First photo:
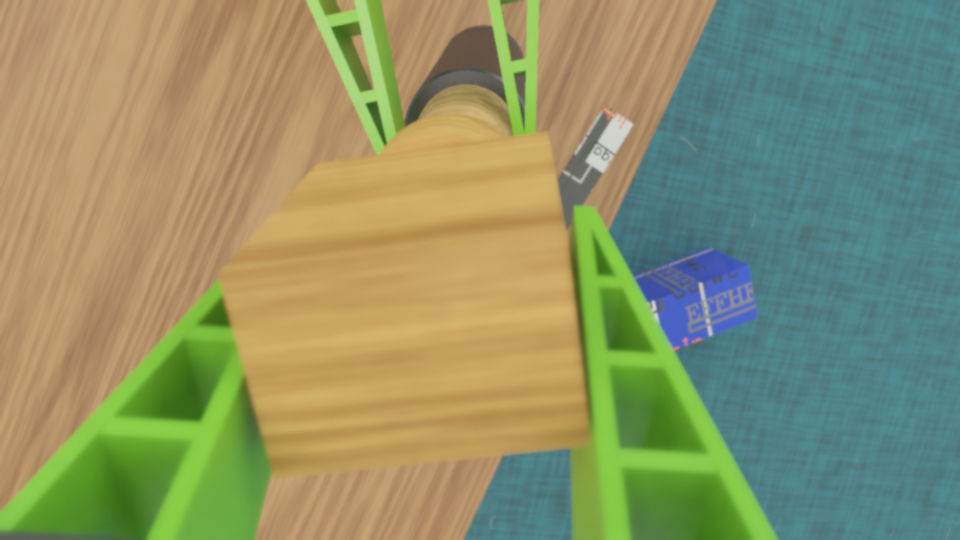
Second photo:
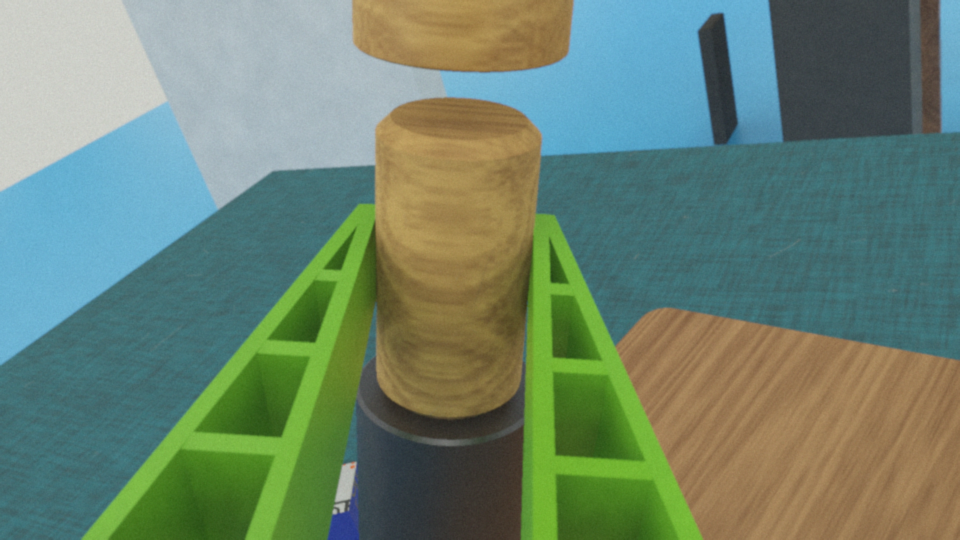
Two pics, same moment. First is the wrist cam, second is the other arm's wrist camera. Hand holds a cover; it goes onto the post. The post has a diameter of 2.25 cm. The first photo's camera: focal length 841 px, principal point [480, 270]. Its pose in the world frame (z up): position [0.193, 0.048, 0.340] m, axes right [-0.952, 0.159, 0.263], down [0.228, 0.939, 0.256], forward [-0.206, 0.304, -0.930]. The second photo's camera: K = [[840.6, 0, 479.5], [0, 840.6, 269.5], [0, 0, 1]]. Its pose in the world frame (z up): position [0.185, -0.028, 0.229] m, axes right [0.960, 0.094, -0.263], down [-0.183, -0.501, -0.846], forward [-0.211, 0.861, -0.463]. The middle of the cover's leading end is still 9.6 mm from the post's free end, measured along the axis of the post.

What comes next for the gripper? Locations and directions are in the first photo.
It's lined up and straight, so push it straight on.
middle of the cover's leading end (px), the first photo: [451, 195]
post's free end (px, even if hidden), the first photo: [455, 182]
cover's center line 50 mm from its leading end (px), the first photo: [421, 318]
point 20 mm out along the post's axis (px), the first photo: [446, 216]
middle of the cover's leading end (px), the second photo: [461, 45]
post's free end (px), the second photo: [459, 117]
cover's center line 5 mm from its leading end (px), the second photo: [462, 5]
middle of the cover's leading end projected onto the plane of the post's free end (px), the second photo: [458, 117]
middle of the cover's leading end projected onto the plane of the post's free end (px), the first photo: [455, 180]
